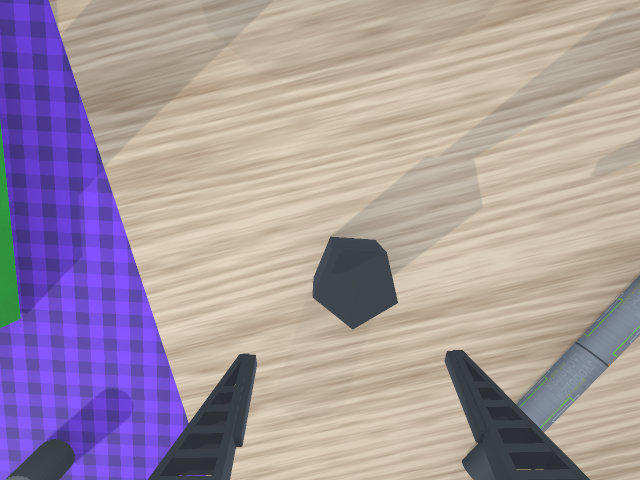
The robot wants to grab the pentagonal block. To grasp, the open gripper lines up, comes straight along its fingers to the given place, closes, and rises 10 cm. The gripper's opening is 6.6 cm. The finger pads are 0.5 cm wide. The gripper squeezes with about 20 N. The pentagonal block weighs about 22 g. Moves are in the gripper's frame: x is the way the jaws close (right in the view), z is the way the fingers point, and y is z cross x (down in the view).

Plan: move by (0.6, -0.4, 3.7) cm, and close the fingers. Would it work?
Yes

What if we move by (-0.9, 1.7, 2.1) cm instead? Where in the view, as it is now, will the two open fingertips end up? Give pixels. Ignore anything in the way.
(247, 348) and (402, 346)

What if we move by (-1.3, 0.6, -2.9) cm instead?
(201, 451) and (428, 447)

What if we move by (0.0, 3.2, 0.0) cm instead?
(264, 417) and (432, 414)

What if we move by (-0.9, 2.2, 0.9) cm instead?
(242, 382) and (407, 379)

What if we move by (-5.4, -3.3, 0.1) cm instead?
(69, 284) and (284, 280)
